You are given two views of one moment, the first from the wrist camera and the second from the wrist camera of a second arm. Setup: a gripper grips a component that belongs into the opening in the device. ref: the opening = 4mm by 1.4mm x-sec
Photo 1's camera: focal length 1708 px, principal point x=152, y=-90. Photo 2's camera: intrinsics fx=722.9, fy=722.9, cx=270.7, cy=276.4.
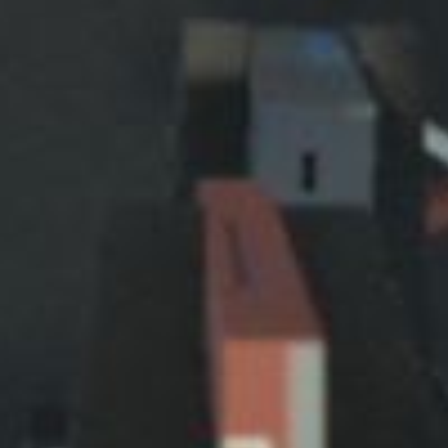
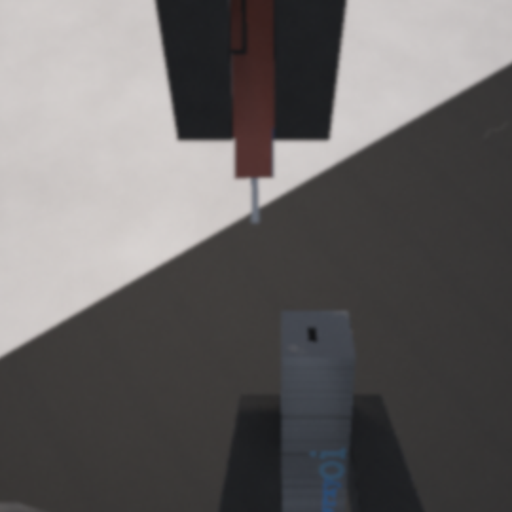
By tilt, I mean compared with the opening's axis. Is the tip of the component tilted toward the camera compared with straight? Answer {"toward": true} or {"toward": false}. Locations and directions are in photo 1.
{"toward": false}

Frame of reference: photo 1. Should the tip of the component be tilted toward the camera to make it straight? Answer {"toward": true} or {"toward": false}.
{"toward": true}

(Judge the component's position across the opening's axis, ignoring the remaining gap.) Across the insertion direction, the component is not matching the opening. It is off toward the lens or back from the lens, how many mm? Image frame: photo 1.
Toward the lens, 4.0 mm.

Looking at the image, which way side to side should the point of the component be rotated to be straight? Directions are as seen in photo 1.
Right

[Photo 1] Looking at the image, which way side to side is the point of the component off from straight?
Left

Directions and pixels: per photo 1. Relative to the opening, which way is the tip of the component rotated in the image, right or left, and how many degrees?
Left, 1.6 degrees

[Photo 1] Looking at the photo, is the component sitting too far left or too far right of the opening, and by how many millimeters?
Too far left, 8.3 mm

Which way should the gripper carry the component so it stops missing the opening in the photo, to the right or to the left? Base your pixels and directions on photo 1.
It should carry it to the right.
